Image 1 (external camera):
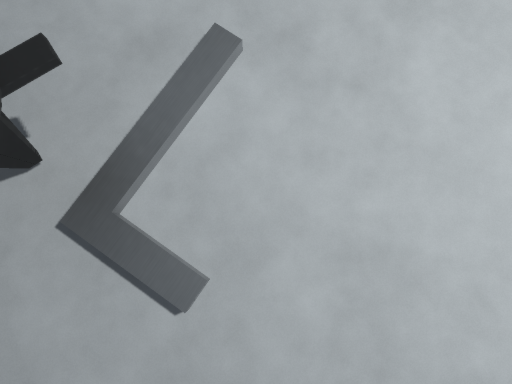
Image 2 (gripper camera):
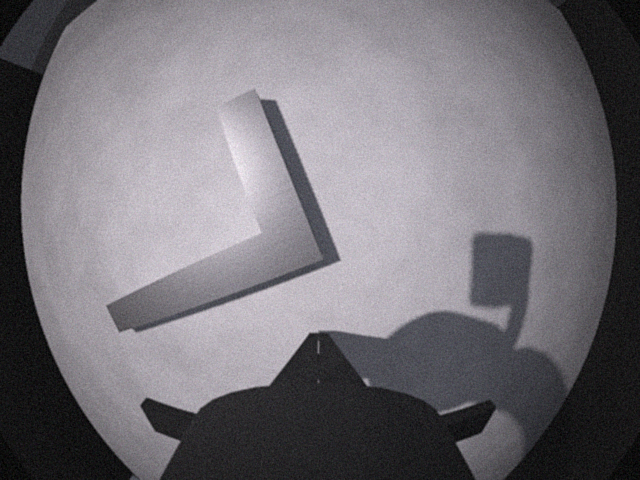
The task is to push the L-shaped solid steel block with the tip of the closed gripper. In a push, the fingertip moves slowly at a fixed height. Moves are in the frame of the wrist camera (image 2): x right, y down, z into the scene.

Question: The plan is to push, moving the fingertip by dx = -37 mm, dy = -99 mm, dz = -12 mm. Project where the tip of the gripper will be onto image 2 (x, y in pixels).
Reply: (248, 163)

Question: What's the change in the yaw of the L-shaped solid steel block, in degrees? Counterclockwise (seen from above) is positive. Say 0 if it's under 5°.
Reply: 33
